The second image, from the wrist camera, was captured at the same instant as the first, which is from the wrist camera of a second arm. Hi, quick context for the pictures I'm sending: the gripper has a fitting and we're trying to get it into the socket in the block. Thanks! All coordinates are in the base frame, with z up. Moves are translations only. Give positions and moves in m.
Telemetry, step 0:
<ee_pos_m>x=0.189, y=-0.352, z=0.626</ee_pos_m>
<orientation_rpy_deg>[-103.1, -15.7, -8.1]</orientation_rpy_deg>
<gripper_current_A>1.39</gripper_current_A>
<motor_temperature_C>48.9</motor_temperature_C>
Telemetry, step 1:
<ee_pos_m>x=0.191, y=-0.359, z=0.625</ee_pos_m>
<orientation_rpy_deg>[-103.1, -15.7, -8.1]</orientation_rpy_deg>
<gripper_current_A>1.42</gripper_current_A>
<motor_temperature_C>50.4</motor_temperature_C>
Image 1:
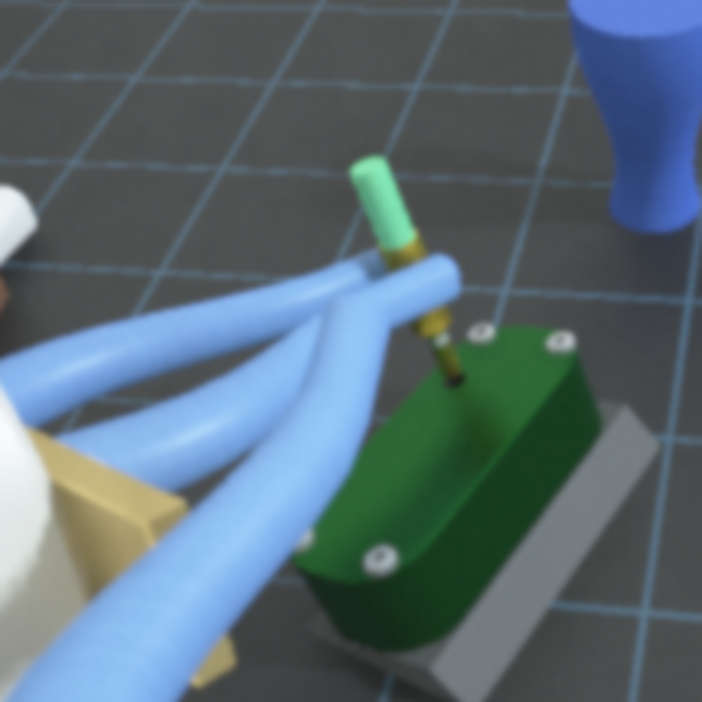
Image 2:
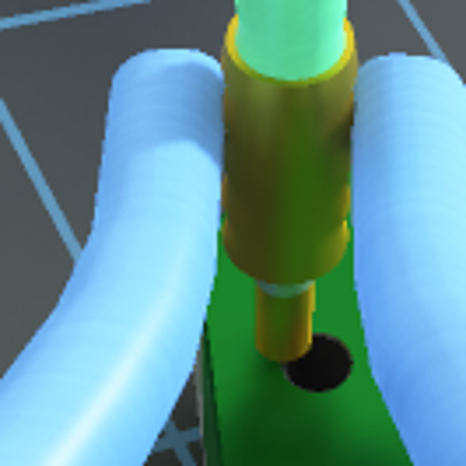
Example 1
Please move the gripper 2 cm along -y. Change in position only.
x=0.000, y=-0.020, z=0.000
